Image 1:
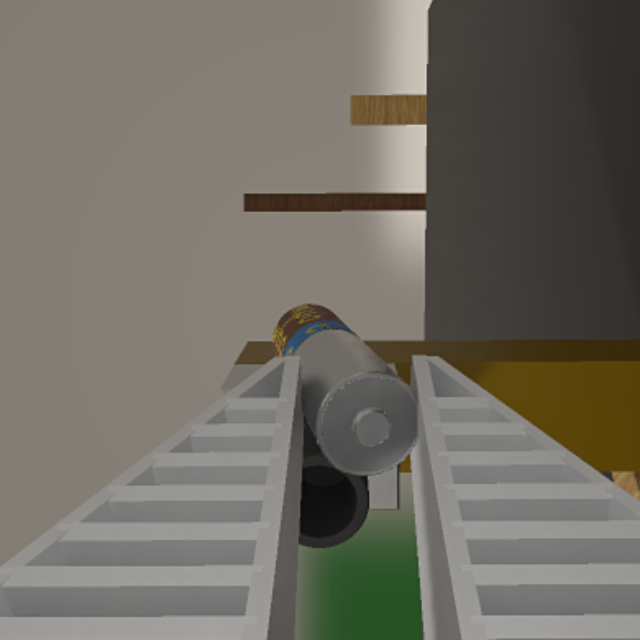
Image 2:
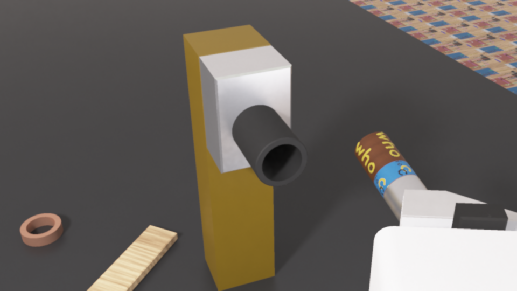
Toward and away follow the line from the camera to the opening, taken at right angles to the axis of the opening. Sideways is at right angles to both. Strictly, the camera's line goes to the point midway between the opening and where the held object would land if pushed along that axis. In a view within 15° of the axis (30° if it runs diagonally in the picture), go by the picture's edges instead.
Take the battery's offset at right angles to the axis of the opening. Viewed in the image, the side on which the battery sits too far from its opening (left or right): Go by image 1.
Left
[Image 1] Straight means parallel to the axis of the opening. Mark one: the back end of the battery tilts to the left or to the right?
right
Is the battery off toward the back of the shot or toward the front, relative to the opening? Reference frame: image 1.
Toward the front
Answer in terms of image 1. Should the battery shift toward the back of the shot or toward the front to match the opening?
Toward the back
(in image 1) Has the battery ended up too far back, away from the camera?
No
